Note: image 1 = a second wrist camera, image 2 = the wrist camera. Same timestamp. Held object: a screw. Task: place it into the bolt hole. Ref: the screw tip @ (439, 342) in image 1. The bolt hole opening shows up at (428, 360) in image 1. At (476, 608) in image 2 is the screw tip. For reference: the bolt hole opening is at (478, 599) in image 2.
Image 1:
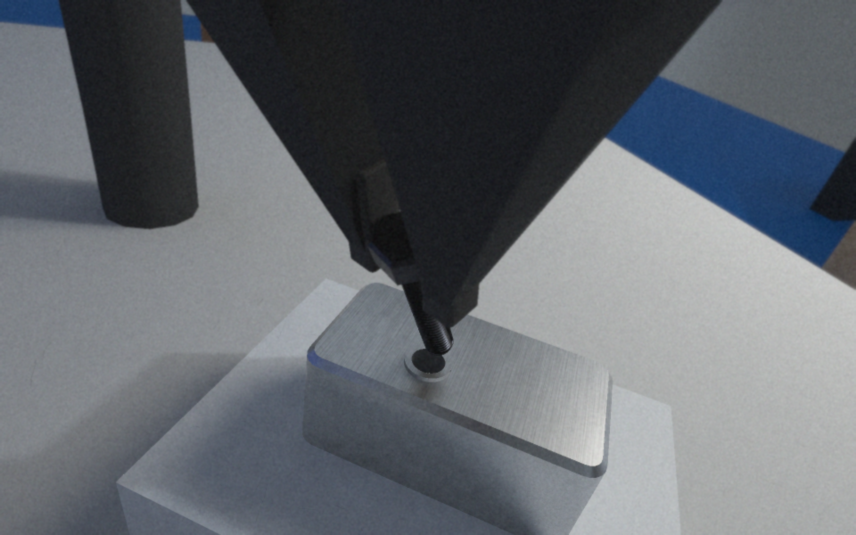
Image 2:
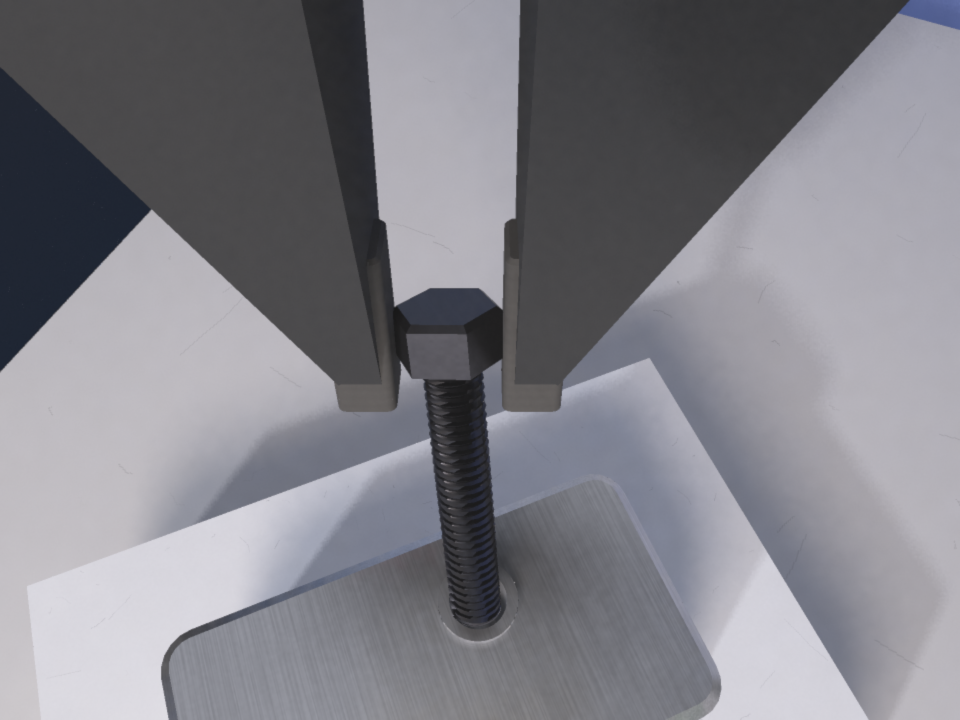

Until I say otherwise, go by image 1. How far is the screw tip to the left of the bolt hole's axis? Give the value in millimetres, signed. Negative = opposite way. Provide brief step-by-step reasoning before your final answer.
Bottom at (439, 342), bolt hole at (428, 360)
Gap along the axis ≈ 5.4 mm
Pushed straight in, it lands at (435, 356)
Its miss has a component of 5.9 px right
Scale that way ≈ 3.66 px/mm
Offset = 5.9 / 3.66 = 1.6 mm
Answer: -1.6

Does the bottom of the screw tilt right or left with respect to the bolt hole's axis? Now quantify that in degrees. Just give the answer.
right, 13 deg

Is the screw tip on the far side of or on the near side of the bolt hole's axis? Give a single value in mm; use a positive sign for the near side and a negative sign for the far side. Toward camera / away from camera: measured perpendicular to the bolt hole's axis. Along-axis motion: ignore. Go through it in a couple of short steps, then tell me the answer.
Image 1: bottom at (439, 342), bolt hole at (428, 360)
Image 2: bottom at (476, 608), bolt hole at (478, 599)
Let g be the gap along the axis, d the offset away from image 1's camera, and s the offset to the right in image 1
s ≈ 1.6 mm
In image 1 it looks 5.3 mm out along the axis: 0.73 g + 0.68 d - 0.01 s = 5.3
In image 2 it looks -1.3 mm out along the axis: 0.24 g - 0.83 d - 0.5 s = -1.3
Solving: g = 5.3 mm, d = 2.1 mm
Answer: -2.1

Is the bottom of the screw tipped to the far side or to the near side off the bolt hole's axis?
far side
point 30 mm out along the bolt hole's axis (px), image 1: (449, 270)
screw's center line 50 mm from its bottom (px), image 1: (405, 238)
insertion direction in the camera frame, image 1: [-0.18, 0.83, 0.54]
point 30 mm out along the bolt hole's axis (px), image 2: (476, 541)
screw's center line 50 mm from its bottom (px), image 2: (446, 313)
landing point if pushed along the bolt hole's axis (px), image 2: (476, 616)
